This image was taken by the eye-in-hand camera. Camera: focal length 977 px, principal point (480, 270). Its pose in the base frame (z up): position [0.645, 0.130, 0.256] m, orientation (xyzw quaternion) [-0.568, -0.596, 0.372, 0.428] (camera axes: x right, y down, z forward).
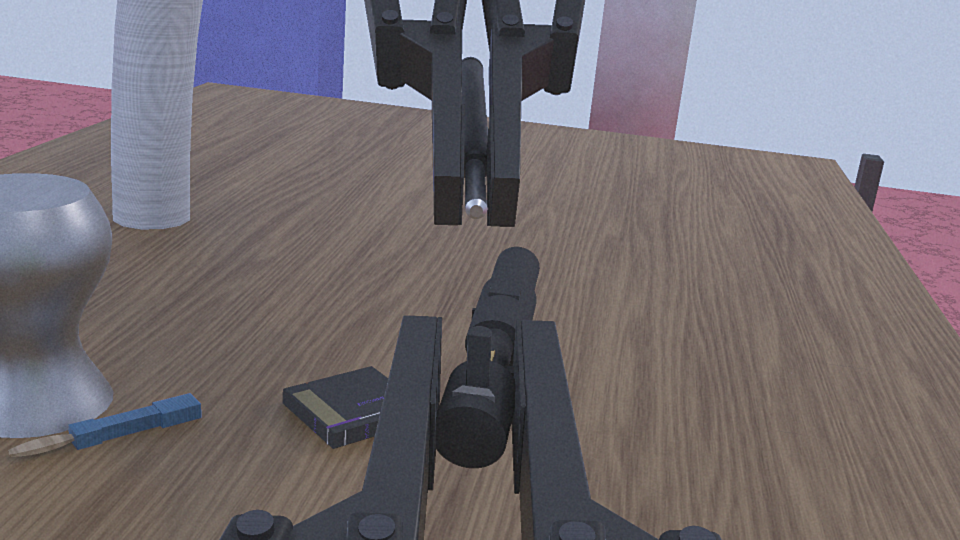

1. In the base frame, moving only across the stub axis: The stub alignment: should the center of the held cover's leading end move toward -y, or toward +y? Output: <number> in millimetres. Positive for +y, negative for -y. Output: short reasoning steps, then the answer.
Move to the right ≈ -8.5 mm, along [0.00, 0.99, 0.17]
Move further from the camera ≈ -1.1 mm, along [-0.12, 0.17, -0.98]
y: -8.5 × 0.99 + -1.1 × 0.17 = -8.6 mm
=> -8.6
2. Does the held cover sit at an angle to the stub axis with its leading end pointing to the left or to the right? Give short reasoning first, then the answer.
Leading end at (518, 265)
50 mm back along its center line: (479, 399)
If it were straight, that would be at (534, 401)
The difference has a component of 54.1 px to the left
At about 5.82 px/mm, that's 54.1 / 5.82 = 9.3 mm
Its tail end leans asin(9.3 / 50) = 11° that way, so its leading end points to the right
=> right
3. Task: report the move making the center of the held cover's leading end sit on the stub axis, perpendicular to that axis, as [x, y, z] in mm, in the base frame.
[0.1, -8.6, -0.4]
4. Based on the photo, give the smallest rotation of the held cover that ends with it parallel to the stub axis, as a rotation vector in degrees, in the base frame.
[1, -1, 11]
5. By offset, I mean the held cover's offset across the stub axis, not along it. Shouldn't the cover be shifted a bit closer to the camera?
Yes
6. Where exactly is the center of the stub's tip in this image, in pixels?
(476, 210)
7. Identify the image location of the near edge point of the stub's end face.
(475, 204)
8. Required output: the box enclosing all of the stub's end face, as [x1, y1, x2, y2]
[469, 204, 482, 216]
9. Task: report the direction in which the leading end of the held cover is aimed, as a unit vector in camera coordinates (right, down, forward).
[0.17, -0.46, 0.87]
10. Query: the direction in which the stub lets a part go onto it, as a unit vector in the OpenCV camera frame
[-0.02, -0.47, 0.88]
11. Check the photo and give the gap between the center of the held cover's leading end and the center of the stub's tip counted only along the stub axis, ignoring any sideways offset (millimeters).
27.8
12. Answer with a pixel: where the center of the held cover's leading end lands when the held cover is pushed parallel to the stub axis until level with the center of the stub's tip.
(511, 212)
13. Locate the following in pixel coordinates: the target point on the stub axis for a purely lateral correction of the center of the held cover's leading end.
(478, 264)
